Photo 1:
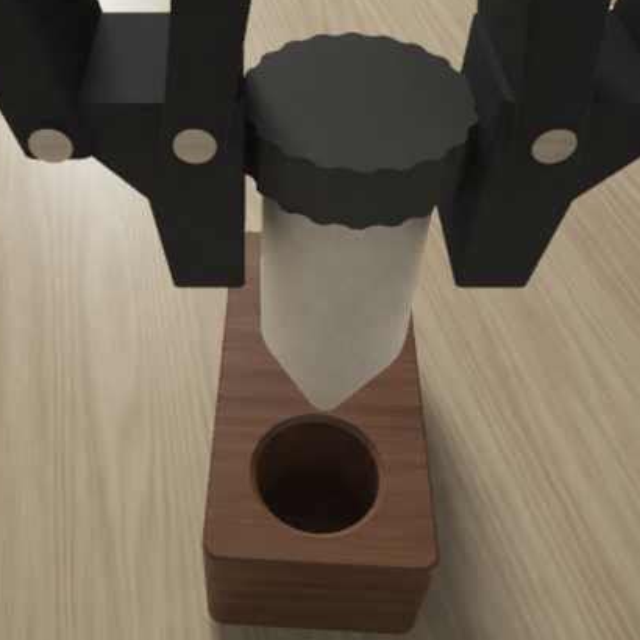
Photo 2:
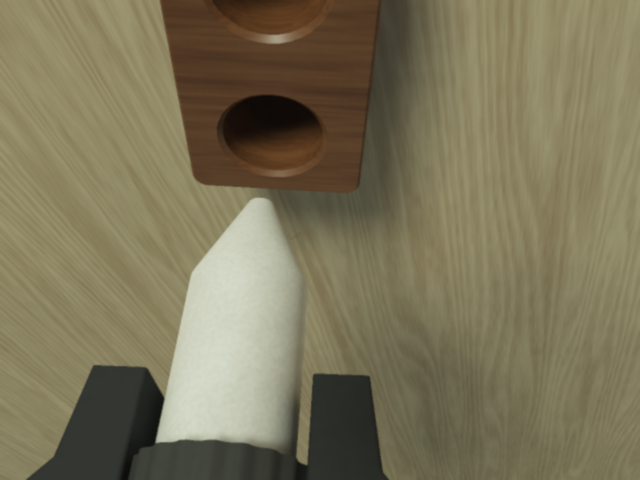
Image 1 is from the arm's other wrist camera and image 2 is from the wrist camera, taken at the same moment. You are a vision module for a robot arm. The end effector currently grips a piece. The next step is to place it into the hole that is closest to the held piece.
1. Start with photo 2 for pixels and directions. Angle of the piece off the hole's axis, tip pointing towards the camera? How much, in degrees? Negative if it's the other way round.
0.9

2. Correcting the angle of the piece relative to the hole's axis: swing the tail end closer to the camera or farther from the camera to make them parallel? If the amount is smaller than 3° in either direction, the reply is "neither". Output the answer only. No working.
neither

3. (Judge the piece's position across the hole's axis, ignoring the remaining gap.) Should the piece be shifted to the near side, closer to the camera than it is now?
No

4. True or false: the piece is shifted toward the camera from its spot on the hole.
True
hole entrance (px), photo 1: (317, 471)
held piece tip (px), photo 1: (324, 396)
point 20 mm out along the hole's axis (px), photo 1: (324, 413)
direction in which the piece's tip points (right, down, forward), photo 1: [0.00, 0.71, 0.71]
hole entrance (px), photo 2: (272, 138)
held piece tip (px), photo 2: (261, 206)
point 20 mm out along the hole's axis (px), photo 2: (263, 201)
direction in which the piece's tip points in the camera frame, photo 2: [0.05, -0.80, 0.60]
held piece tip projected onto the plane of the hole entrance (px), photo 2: (271, 133)
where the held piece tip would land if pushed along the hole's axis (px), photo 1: (316, 464)

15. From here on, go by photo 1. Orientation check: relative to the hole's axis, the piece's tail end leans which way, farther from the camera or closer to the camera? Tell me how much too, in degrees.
closer, 0.9°
